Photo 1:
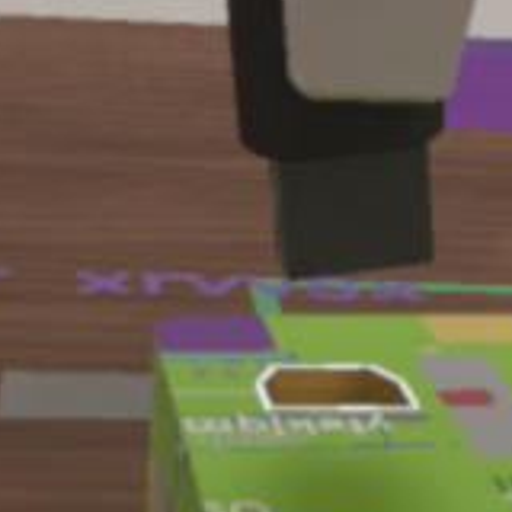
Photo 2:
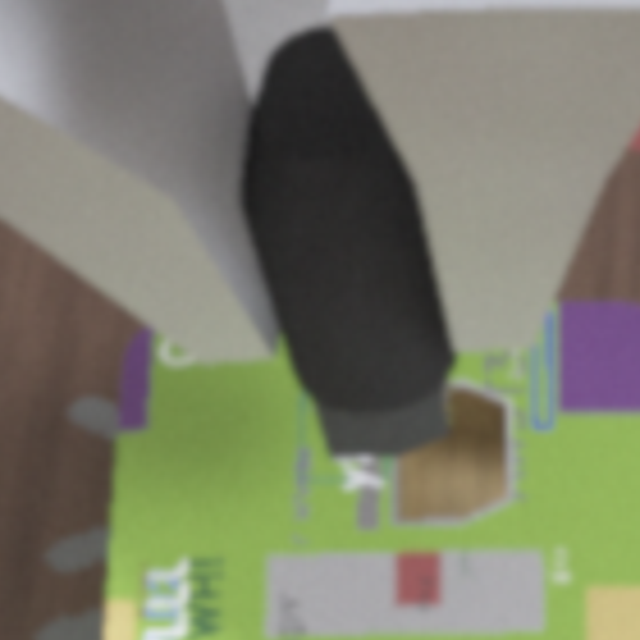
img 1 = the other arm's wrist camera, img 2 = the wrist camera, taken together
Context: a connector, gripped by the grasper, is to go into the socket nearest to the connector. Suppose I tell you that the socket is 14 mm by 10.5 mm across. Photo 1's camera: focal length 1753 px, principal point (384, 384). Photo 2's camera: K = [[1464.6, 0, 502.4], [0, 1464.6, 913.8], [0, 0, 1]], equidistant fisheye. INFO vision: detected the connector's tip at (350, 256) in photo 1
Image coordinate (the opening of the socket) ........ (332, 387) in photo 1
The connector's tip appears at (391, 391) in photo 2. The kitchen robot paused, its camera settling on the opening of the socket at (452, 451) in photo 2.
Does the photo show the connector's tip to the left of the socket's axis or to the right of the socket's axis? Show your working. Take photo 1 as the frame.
Lower end at (350, 256), socket at (332, 387)
Gap along the axis ≈ 14.9 mm
Pushed straight in, it lands at (340, 403)
Its miss has a component of 8.7 px to the right
Scale that way ≈ 10.23 px/mm
Offset = 8.7 / 10.23 = 0.9 mm
Answer: right

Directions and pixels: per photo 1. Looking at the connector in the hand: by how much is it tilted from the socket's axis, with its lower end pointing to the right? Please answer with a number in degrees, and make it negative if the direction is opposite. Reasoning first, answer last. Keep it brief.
Lower end at (350, 256)
10 mm back along its center line: (343, 152)
If it were straight, that would be at (358, 151)
The difference has a component of 14.8 px to the left
At about 10.94 px/mm, that's 14.8 / 10.94 = 1.4 mm
Its tail end leans asin(1.4 / 10) = 8° that way, so its lower end points to the right
Answer: 8

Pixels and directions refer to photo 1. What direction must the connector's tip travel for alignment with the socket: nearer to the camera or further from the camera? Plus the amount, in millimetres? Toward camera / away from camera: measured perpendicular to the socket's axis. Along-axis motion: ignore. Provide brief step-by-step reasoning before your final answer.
Photo 1: lower end at (350, 256), socket at (332, 387)
Photo 2: lower end at (391, 391), socket at (452, 451)
Let g be the gap along the axis, d the offset away from photo 1's camera, and s the offset to the right in photo 1
s ≈ 0.9 mm
In photo 1 it looks 12.4 mm out along the axis: 0.93 g + 0.37 d = 12.4
In photo 2 it looks -4.2 mm across the axis (right is positive): 0.92 d - 0.39 s = -4.2
Solving: g = 15.0 mm, d = -4.2 mm
Answer: 4.2 mm further

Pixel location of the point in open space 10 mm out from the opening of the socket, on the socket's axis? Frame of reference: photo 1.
(339, 291)

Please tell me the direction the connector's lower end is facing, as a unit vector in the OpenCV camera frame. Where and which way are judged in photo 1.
[0.06, 0.92, 0.39]

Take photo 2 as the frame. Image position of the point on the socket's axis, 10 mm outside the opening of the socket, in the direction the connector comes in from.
(444, 411)

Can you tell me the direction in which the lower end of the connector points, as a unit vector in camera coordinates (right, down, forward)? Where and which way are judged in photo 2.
[0.04, 0.19, 0.98]

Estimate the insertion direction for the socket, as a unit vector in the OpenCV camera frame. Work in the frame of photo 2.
[0.04, 0.05, 1.00]

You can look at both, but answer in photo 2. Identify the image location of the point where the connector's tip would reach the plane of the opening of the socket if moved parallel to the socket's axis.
(408, 451)
